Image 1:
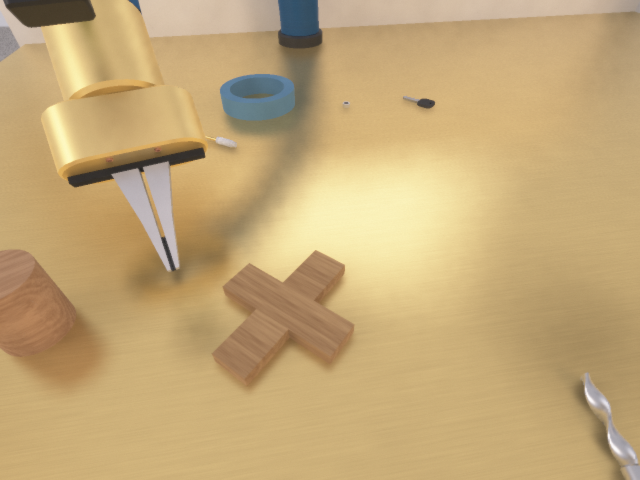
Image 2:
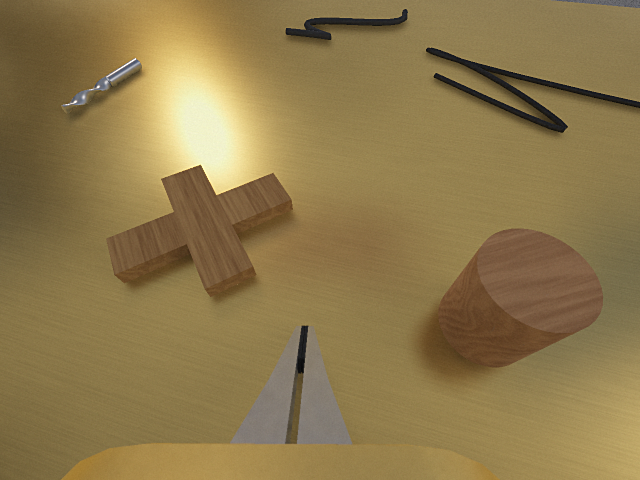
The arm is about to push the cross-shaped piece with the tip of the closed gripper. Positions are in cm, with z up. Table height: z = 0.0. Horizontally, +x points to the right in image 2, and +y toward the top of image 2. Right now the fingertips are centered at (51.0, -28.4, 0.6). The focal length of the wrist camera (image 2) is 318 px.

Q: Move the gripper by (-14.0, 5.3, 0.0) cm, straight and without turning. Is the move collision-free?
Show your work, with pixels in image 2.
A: Path of the gripper's tip: (305, 332) to (80, 248)
Height above the table: 0.6 cm to 0.6 cm
After 5.7 cm, a finger hits the cross-shaped piece at (205, 290).
Answer: No
